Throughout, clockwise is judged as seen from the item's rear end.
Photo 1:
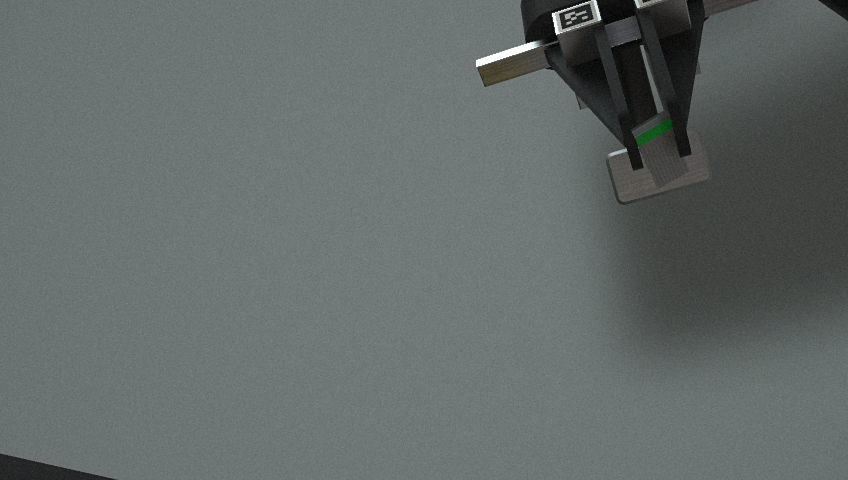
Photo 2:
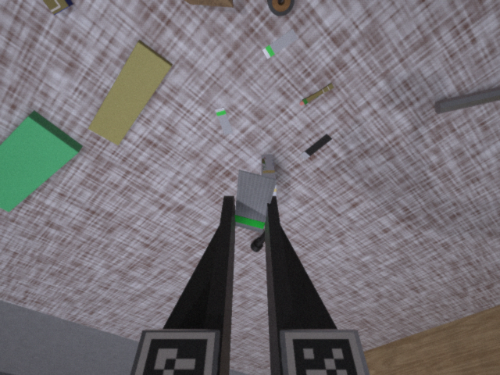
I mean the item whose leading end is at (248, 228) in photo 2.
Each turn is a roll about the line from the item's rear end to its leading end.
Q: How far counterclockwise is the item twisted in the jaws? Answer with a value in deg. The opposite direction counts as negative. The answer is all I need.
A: -14
